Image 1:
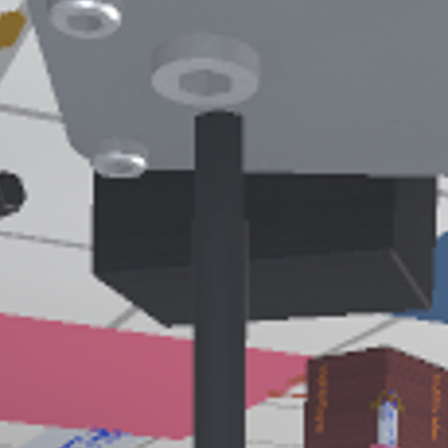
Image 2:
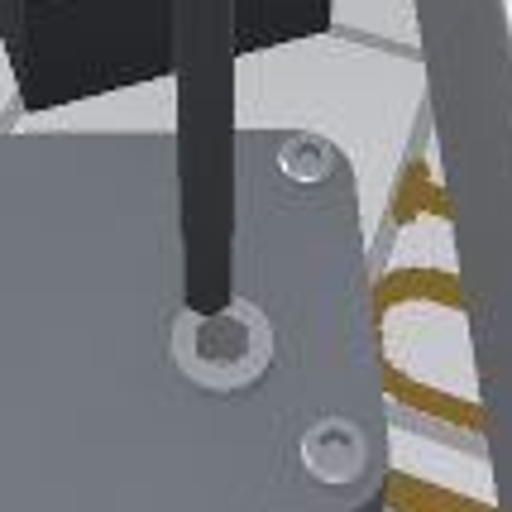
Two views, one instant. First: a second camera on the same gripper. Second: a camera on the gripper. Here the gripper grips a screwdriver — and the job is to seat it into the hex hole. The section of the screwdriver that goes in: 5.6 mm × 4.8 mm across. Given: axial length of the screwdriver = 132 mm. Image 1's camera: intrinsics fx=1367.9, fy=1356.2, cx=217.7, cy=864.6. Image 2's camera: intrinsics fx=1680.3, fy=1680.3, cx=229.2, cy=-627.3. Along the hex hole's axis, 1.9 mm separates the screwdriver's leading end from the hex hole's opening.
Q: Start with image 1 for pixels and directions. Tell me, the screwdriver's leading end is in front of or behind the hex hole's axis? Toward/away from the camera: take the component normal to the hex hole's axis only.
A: Behind
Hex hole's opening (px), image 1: [205, 83]
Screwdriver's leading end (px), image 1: [219, 119]
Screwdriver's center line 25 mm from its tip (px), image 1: [219, 372]
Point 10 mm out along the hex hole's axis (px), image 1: [202, 188]
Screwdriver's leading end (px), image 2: [207, 295]
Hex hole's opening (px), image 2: [222, 340]
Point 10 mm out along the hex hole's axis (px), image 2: [224, 272]
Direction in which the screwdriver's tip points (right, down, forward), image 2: [0.00, 0.91, 0.40]
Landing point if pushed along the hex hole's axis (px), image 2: [207, 308]
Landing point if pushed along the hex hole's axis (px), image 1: [219, 99]
